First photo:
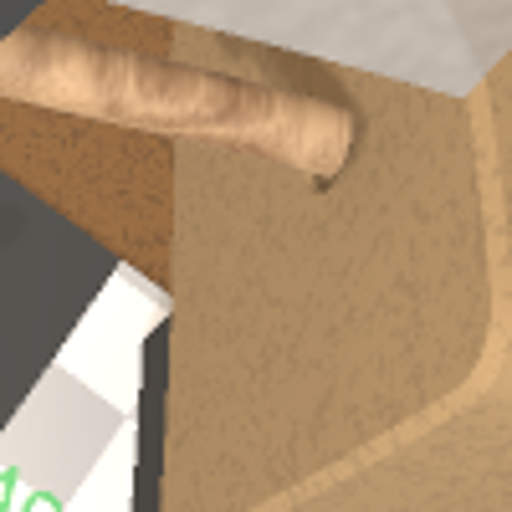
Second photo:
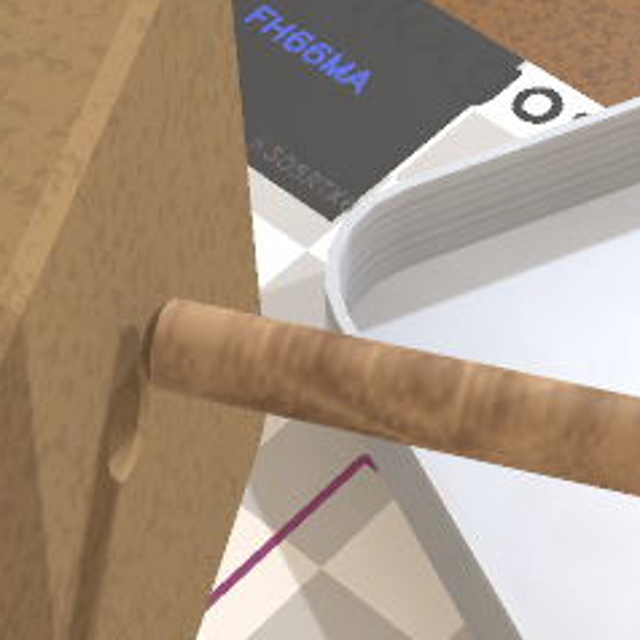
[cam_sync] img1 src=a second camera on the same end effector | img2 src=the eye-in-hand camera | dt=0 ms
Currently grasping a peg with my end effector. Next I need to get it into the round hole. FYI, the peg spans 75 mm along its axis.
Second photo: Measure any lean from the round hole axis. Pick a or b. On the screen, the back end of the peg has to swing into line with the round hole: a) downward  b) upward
b
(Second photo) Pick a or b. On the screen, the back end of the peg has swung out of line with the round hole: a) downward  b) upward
a
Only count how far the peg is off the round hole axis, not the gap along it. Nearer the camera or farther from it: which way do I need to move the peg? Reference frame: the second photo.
Farther from it.
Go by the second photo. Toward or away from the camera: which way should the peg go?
Away from the camera
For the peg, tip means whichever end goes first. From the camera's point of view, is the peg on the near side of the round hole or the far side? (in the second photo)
The near side.
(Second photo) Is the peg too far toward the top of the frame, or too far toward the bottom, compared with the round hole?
Too far toward the top
